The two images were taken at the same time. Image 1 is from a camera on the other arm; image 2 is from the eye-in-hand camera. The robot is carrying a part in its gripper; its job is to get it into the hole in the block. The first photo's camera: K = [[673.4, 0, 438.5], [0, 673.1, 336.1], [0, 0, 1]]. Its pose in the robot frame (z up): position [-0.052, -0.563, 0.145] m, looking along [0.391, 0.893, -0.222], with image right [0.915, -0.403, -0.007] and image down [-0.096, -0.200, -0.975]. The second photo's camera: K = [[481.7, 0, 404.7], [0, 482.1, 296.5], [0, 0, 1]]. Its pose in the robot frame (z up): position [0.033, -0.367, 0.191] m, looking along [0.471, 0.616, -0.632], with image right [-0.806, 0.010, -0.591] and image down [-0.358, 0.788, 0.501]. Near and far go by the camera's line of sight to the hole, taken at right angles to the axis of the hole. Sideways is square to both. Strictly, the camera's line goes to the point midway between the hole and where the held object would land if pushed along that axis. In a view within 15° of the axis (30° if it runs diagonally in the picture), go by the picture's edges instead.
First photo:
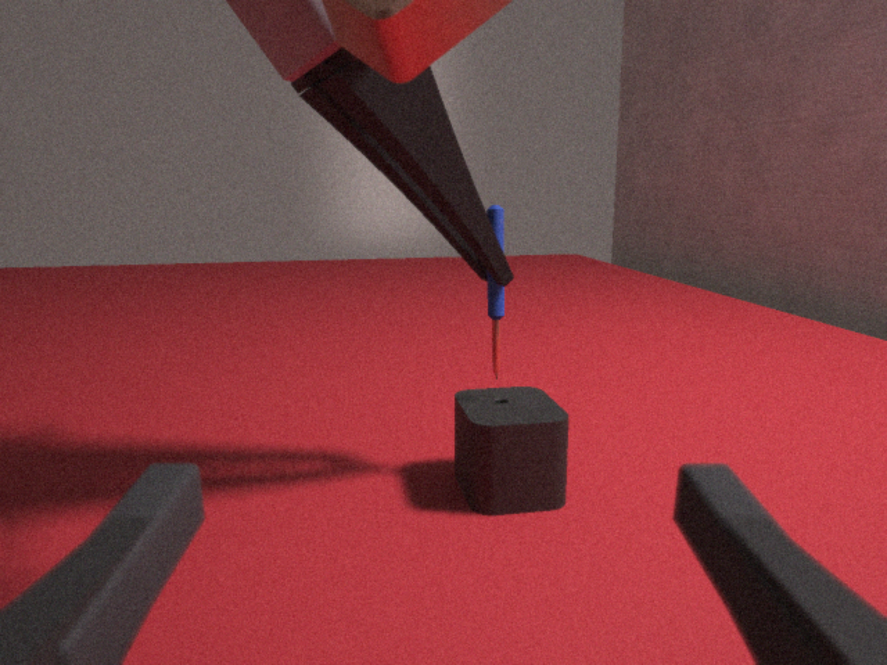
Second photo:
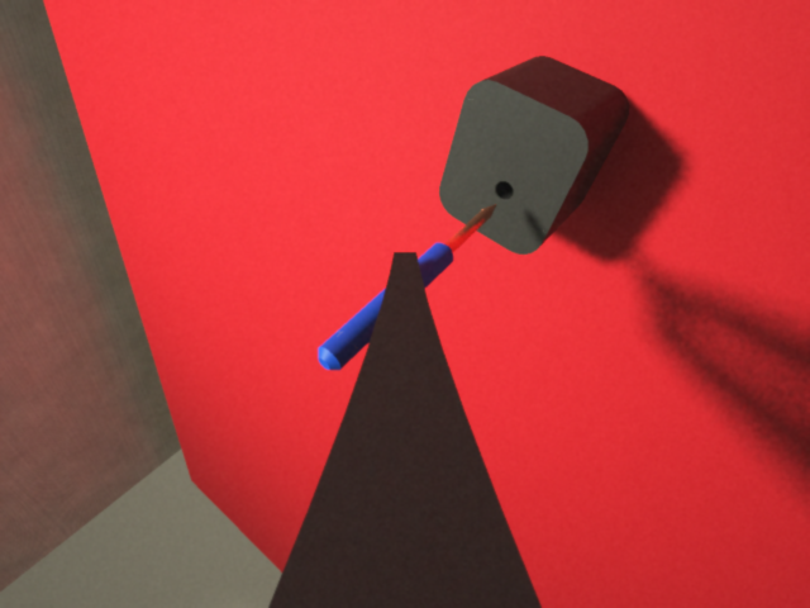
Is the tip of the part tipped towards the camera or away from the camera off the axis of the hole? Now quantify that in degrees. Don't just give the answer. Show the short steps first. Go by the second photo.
Tip at [495, 204]
50 mm back along its center line: [403, 290]
If it were straight, that would be at [410, 274]
The difference has a component of 16.9 px away from the camera
At about 2.31 px/mm, that's 16.9 / 2.31 = 7.3 mm
Its back end leans asin(7.3 / 50) = 8° that way, so its tip points towards the camera
Final answer: Towards, 8 degrees

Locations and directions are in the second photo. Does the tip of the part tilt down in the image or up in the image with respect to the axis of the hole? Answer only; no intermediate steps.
Up

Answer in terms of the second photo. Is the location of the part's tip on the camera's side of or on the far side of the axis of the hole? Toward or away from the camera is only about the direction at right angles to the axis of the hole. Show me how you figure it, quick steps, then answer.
The second photo: tip at [495, 204], hole at [504, 191]
The first photo: tip at [496, 379], hole at [501, 400]
Let g be the gap along the axis, d the offset away from the second photo's camera, and s the offset downward in the second photo
s ≈ 2.0 mm
In the second photo it looks 4.9 mm out along the axis: 0.56 g + 0.83 d - 0.01 s = 4.9
In the first photo it looks 10.2 mm out along the axis: 0.95 g + 0.31 d + 0.06 s = 10.2
Solving: g = 11.1 mm, d = -1.6 mm
Final answer: Camera's side

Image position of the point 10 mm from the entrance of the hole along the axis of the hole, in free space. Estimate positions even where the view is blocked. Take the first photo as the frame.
[501, 381]

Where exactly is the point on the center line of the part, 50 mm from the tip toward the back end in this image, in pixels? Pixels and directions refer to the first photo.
[495, 274]

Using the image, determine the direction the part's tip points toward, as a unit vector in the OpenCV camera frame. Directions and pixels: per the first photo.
[0.01, 1.00, 0.07]

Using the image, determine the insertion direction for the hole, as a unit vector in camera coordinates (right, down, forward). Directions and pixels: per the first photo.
[0.01, 0.98, 0.22]

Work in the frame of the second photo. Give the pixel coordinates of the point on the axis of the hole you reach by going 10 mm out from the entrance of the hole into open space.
[490, 201]

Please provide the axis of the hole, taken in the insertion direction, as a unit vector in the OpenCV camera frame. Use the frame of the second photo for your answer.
[0.59, -0.50, 0.63]

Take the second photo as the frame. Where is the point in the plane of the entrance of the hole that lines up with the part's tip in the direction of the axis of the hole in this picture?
[510, 192]

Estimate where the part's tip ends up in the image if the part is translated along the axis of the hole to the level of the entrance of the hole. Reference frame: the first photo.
[496, 401]
